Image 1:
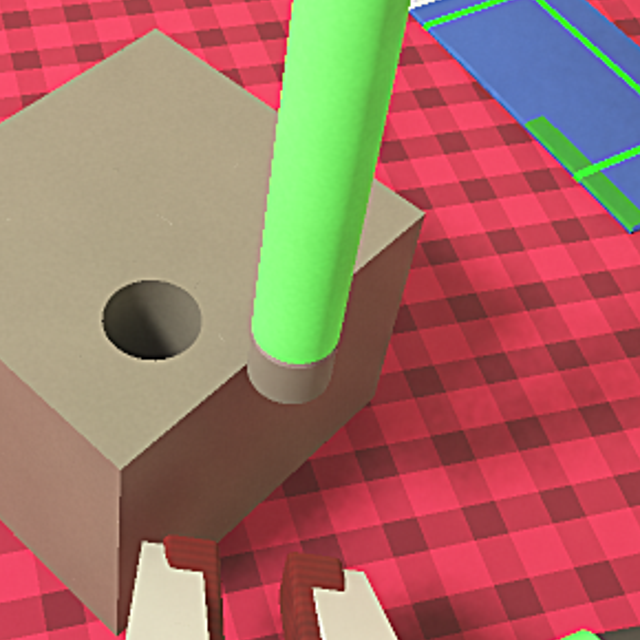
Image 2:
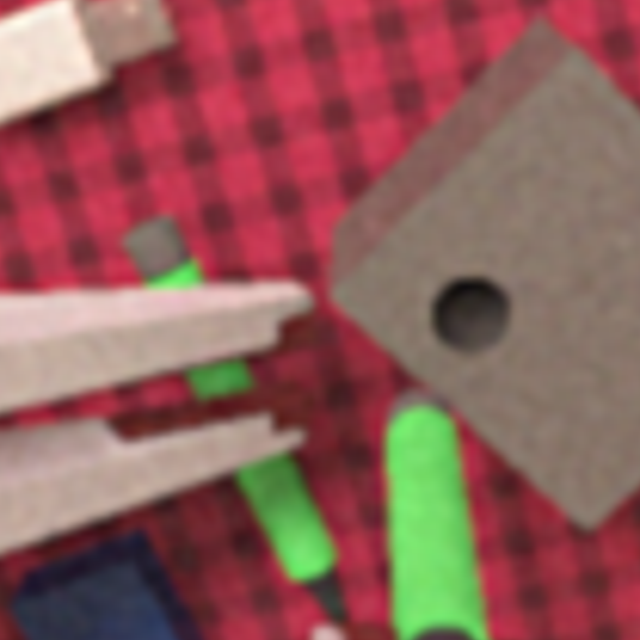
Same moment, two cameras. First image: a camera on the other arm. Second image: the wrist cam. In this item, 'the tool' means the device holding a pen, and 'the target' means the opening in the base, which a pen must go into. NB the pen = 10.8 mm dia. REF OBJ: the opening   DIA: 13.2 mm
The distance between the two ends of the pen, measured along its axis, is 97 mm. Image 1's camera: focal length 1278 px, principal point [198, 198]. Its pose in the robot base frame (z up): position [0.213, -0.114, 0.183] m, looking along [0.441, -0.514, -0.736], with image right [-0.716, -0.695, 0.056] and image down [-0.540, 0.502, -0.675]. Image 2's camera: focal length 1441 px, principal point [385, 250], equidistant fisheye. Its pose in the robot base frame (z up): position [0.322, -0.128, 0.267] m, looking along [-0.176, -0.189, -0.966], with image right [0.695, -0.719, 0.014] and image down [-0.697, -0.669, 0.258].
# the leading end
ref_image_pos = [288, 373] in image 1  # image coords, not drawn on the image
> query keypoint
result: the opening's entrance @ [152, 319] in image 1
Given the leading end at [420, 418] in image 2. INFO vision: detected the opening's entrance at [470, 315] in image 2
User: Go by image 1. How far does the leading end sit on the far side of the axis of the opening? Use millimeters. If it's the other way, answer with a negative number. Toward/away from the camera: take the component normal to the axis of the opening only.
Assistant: -6

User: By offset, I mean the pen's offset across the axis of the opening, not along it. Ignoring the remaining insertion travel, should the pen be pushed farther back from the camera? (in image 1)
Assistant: Yes.
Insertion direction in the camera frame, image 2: [-0.01, -0.26, 0.97]

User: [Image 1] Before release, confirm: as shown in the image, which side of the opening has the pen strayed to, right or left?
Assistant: Right
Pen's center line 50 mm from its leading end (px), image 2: [433, 554]
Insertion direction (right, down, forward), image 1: [-0.06, 0.68, 0.74]
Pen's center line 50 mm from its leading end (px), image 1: [337, 84]
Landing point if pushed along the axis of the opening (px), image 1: [288, 374]
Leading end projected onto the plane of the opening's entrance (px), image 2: [420, 418]
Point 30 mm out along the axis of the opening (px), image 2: [486, 379]
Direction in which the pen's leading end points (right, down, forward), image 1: [-0.05, 0.67, 0.74]

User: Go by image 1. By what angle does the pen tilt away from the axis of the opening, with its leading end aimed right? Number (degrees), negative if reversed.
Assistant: 1
